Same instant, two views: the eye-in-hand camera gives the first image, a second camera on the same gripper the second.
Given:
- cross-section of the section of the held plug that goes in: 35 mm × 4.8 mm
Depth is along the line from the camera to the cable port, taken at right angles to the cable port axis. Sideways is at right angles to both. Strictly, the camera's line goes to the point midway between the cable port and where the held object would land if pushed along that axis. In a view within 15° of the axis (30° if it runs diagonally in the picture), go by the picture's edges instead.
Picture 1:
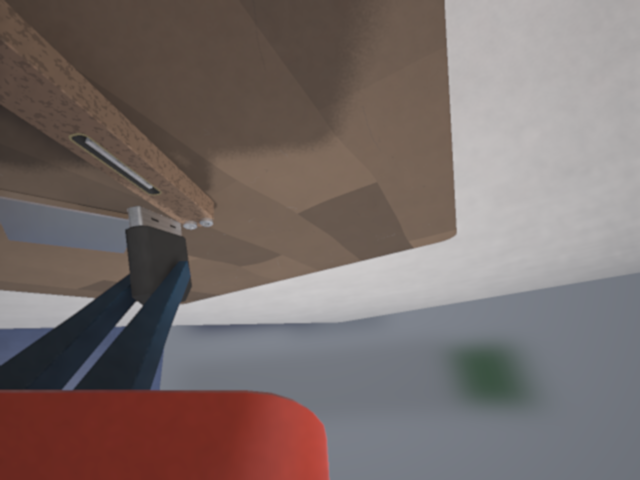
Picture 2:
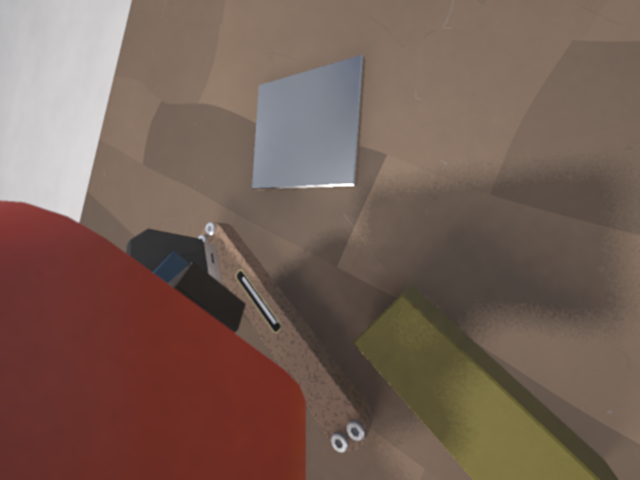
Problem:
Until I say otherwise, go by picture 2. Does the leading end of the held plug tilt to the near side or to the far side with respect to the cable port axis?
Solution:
Near side
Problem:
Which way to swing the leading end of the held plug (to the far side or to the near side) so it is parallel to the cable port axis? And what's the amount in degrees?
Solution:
Far side, 11°
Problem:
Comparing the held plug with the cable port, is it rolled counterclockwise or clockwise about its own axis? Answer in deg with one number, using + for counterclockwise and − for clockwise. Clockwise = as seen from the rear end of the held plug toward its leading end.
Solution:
-11
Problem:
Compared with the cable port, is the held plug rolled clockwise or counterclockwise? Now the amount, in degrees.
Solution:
Clockwise, 11°
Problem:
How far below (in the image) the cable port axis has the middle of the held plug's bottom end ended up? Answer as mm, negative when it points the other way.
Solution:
-15
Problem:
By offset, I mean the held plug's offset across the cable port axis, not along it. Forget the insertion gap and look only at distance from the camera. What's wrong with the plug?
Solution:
Too far from the camera.
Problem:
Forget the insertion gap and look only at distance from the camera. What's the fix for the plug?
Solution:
Move it toward the camera.
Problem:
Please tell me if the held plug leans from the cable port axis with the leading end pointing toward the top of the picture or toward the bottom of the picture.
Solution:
Down
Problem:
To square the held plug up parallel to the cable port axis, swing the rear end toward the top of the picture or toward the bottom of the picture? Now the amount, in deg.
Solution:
Down, 13°
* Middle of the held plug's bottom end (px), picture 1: x=157, y=216
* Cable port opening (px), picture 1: x=122, y=169
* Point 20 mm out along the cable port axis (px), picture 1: x=112, y=217
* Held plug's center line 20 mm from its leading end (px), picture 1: x=163, y=263
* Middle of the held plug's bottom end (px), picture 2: x=219, y=275
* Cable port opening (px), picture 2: x=257, y=299
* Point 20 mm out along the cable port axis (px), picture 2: x=225, y=308
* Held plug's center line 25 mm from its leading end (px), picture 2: x=162, y=270
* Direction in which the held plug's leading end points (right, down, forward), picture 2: [0.67, 0.20, 0.71]
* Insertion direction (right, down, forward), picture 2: [0.49, 0.03, 0.87]
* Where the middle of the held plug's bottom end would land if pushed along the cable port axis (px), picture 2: x=235, y=273
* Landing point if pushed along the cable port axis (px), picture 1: x=160, y=194
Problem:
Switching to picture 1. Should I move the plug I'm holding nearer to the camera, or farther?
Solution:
I should move it nearer.
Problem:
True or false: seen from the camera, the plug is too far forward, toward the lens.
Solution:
False
